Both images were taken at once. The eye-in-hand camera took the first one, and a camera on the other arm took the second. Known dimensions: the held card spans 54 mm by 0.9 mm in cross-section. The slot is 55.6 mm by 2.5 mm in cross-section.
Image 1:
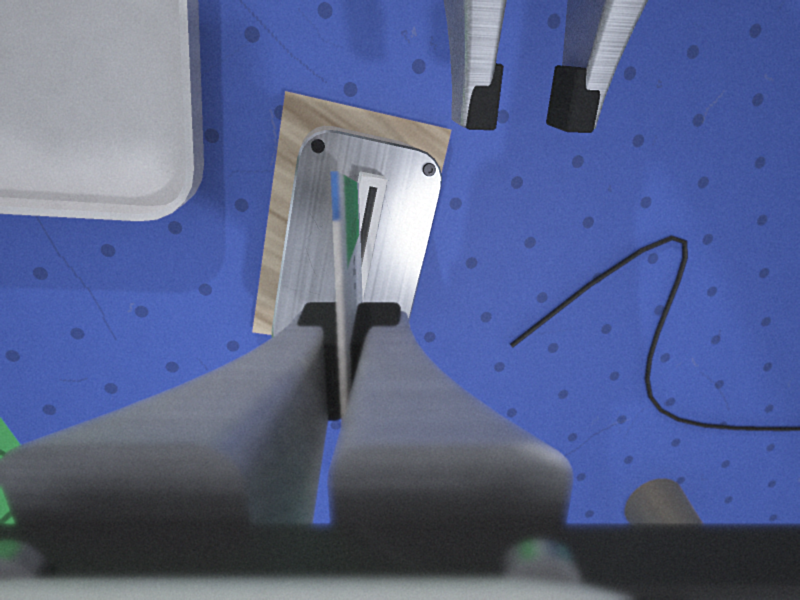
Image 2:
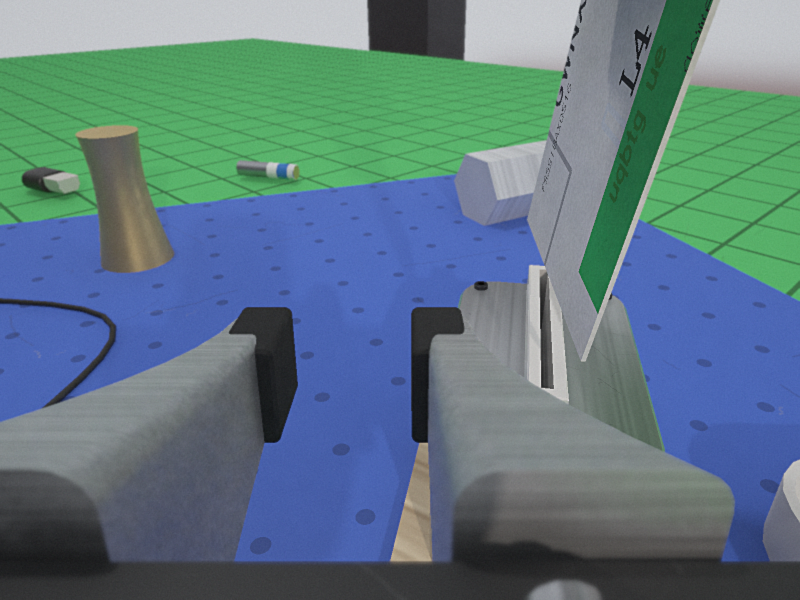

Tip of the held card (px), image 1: (360, 278)
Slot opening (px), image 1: (356, 275)
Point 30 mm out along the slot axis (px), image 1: (364, 309)
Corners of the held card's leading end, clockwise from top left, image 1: (355, 188), (358, 188), (364, 362), (361, 362)
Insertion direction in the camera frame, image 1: [-0.15, -0.34, 0.93]
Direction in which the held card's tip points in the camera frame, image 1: [-0.05, -0.20, 0.98]
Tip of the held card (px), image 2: (551, 279)
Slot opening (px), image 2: (545, 319)
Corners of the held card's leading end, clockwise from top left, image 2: (527, 222), (531, 223), (583, 357), (578, 357)
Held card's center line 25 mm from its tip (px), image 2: (581, 177)
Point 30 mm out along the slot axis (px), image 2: (559, 197)
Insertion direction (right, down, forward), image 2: [0.01, 0.88, 0.48]
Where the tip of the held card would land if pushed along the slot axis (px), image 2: (546, 324)
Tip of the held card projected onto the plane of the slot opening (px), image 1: (357, 266)
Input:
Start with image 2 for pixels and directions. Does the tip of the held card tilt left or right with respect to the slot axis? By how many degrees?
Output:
8° left
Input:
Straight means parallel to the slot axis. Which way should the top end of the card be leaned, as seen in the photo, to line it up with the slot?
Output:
Left
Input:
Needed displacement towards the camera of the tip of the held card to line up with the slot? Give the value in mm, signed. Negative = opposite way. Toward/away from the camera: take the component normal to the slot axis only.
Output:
-2.7
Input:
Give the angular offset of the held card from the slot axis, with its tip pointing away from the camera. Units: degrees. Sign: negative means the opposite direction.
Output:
7
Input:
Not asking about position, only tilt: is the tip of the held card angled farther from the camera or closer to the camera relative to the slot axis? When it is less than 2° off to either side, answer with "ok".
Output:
Farther
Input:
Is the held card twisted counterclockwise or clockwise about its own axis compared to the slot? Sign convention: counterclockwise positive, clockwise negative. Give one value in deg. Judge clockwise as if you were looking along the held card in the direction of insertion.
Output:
13
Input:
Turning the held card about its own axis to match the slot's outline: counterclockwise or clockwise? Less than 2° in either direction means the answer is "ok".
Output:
Clockwise
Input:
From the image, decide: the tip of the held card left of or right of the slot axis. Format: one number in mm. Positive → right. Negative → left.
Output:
0.3
